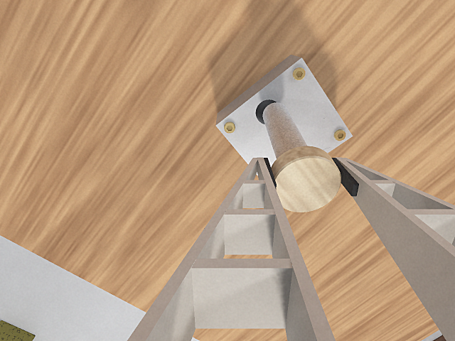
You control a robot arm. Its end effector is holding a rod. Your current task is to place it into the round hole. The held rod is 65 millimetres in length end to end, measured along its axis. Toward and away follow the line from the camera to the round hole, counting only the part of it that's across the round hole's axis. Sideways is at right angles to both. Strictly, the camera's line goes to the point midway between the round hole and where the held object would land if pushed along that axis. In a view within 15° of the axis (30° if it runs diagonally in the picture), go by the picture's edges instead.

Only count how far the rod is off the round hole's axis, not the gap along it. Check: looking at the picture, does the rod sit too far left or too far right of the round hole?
Too far right
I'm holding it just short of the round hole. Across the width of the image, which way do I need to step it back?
To the left.
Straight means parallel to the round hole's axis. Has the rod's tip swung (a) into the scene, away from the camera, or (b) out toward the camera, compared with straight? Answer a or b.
b
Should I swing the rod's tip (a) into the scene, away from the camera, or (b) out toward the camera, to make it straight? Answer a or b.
a
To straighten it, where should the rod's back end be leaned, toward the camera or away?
It should be leaned toward the camera.
